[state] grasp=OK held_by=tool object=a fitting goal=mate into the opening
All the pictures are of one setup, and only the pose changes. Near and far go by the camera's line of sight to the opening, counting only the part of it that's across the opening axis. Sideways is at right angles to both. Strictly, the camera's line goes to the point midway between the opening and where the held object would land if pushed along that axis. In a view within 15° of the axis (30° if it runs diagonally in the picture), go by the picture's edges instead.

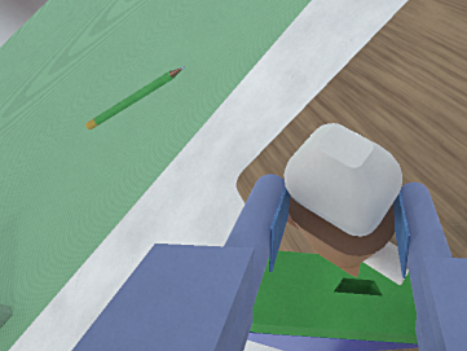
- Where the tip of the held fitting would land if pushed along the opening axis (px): (330, 282)

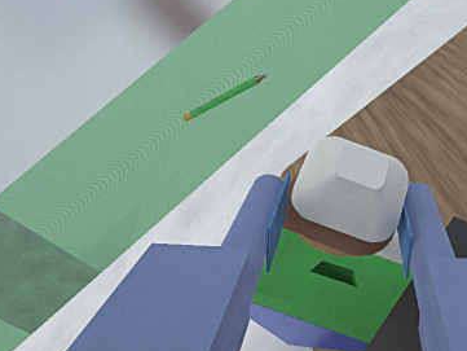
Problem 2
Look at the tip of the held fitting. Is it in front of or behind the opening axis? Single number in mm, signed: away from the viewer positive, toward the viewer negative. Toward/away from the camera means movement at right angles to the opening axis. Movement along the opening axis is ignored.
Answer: +3
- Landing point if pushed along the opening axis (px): (324, 266)

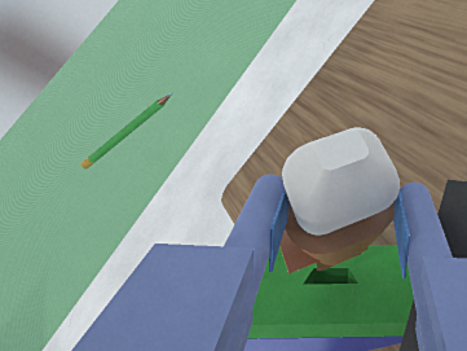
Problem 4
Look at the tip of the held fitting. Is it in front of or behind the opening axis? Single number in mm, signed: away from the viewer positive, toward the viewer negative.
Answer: +4
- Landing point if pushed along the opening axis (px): (339, 265)

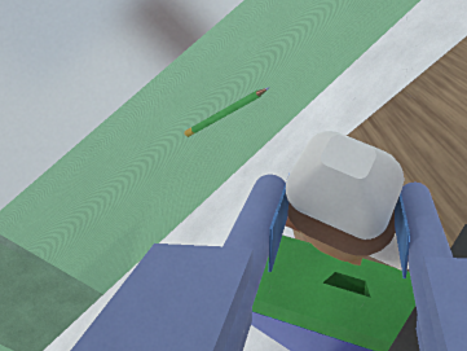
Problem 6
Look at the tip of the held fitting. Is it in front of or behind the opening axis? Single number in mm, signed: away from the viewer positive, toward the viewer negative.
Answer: +1
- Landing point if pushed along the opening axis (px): (337, 279)

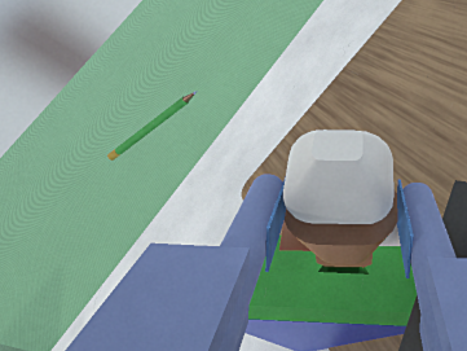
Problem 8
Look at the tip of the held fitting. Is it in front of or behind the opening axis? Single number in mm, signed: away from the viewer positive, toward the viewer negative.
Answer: -6
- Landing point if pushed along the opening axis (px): (343, 280)

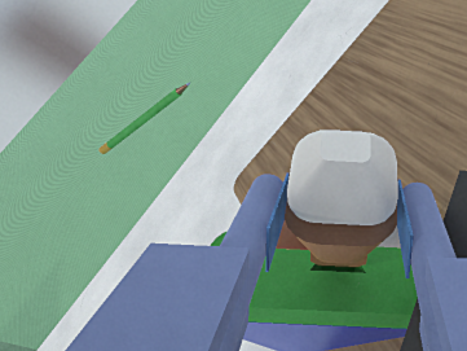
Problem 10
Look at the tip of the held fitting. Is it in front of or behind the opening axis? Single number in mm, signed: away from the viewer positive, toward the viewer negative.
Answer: 0
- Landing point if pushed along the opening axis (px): (338, 263)
